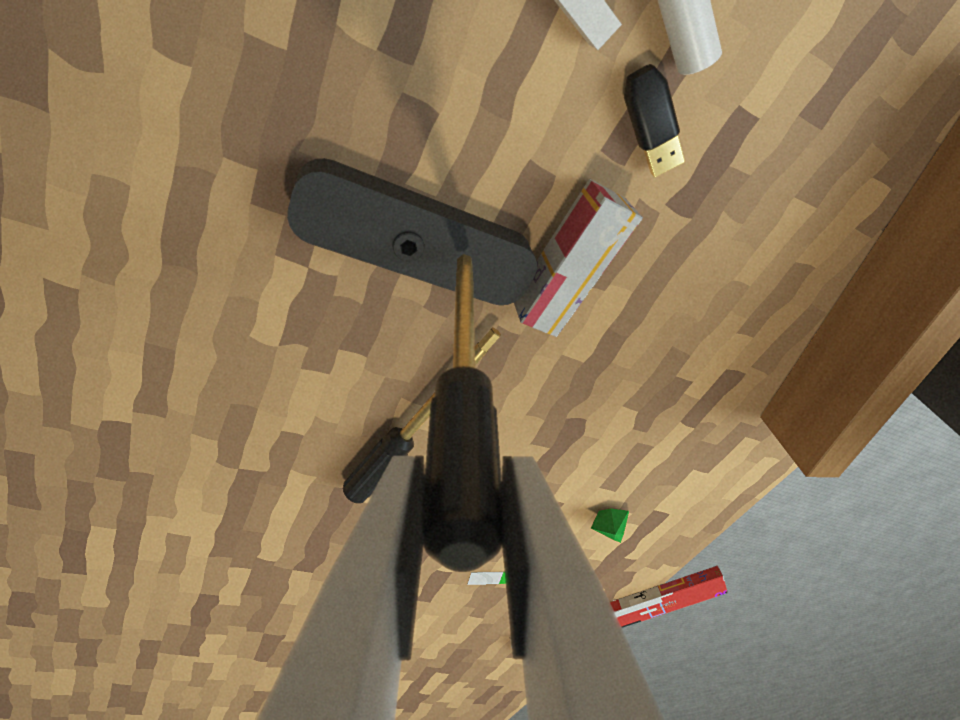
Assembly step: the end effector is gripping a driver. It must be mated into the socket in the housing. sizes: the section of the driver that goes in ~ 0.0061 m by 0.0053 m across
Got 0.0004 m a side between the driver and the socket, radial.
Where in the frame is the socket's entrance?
(408, 248)

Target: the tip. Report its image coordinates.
(464, 260)

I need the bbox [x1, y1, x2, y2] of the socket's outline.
[400, 239, 417, 255]

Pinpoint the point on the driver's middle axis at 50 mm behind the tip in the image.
(464, 332)

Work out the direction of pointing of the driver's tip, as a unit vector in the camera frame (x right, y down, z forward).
[-0.02, -0.58, 0.81]

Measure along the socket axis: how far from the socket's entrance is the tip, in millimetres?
5.2 mm

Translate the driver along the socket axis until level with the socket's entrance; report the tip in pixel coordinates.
(463, 254)

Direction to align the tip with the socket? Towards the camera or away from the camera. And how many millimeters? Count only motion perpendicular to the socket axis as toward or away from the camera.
towards, 5.9 mm

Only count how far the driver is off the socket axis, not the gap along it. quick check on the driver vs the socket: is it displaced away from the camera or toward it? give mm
away from the camera, 5.9 mm

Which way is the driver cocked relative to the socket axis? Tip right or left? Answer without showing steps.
right

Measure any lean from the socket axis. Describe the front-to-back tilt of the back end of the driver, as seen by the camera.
Leaning toward the camera
